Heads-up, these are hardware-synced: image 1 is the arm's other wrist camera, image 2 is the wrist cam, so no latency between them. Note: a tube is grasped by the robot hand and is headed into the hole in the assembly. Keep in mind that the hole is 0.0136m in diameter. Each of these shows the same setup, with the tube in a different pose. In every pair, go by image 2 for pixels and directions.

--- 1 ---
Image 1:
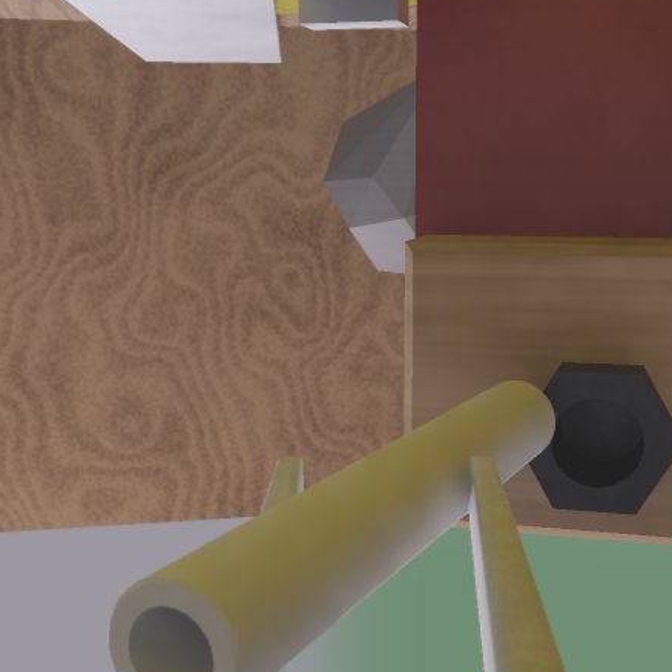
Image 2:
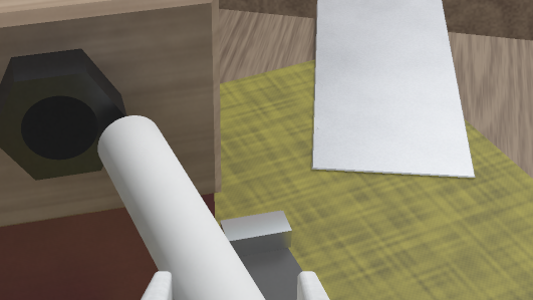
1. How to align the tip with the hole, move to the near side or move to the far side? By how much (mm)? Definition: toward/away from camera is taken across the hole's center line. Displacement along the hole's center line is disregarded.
Near side, 4.2 mm
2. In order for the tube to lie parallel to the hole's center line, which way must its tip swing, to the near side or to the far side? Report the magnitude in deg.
Far side, 1.2°
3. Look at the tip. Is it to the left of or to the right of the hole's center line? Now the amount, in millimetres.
Right, 11.5 mm
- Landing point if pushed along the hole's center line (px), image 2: [127, 135]
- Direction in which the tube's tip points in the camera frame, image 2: [-0.40, -0.66, 0.64]
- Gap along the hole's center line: 2.6 mm

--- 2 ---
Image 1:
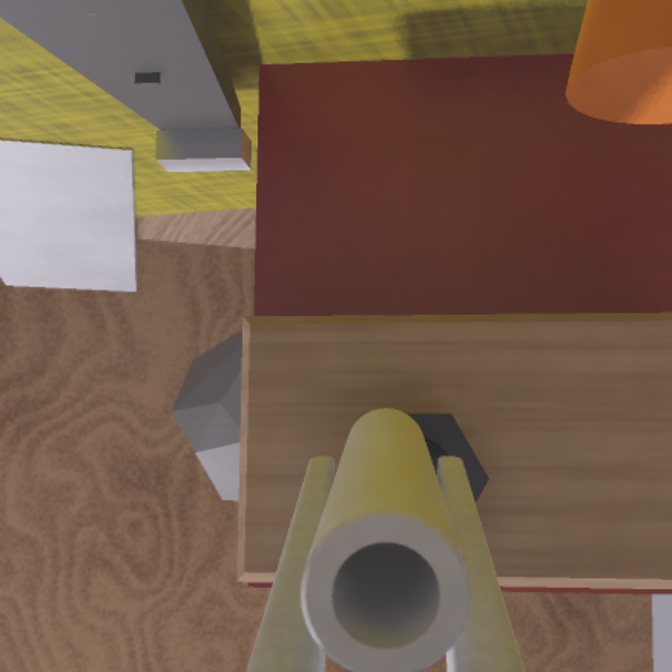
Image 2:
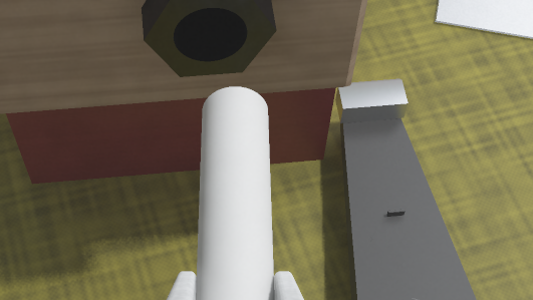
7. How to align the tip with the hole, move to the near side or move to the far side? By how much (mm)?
Near side, 4.6 mm
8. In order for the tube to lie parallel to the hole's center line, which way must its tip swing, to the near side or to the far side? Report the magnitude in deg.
Near side, 9.7°
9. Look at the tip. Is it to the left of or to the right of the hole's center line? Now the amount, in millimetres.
Right, 2.7 mm
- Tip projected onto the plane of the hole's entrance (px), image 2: [226, 51]
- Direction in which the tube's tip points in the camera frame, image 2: [0.00, -0.80, 0.60]
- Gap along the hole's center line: 14.5 mm

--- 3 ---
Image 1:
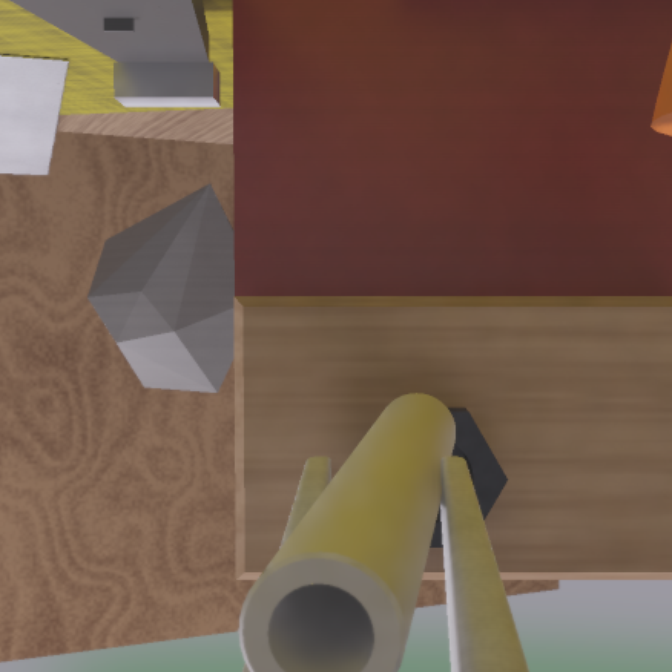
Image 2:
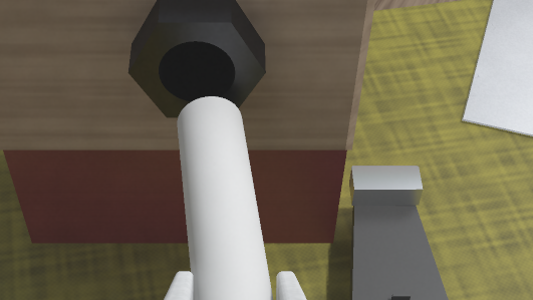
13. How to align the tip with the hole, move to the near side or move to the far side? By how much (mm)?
Near side, 7.8 mm
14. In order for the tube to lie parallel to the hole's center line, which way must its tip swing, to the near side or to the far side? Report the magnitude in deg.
Near side, 3.8°
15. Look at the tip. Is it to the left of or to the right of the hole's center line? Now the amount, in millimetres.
Right, 2.6 mm
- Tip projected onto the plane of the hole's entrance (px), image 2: [210, 106]
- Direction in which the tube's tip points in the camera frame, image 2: [-0.10, -0.76, 0.64]
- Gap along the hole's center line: 4.3 mm
